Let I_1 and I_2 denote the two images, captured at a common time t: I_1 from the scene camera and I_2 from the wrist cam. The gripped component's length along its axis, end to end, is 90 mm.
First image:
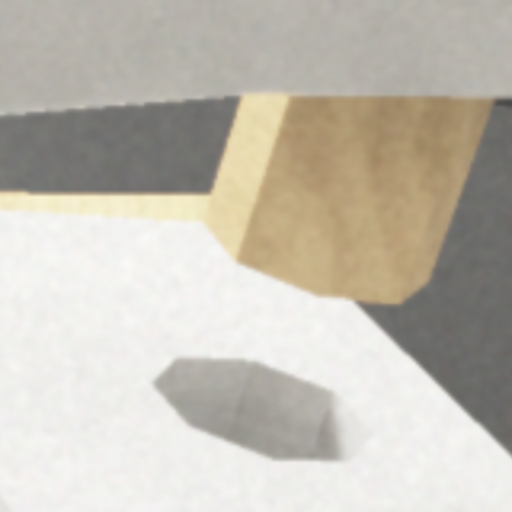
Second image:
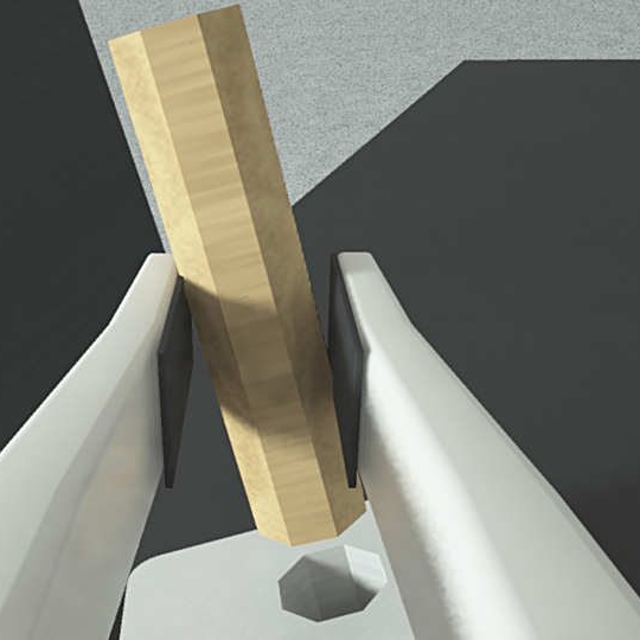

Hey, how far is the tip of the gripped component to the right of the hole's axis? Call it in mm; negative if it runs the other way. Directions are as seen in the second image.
0
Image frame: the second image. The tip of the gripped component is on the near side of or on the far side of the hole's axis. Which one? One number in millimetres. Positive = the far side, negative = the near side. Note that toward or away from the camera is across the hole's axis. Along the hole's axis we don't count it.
0
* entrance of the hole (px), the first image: x=262, y=408
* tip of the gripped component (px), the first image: x=315, y=252
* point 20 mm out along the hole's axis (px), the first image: x=325, y=222
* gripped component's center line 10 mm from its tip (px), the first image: x=348, y=155
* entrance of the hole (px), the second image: x=331, y=581
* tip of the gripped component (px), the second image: x=311, y=510
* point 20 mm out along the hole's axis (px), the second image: x=307, y=496
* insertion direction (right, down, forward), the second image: [0.26, 0.91, 0.32]
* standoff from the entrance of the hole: 17 mm
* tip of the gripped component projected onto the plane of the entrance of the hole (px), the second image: x=331, y=581
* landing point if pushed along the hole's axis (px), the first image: x=262, y=408
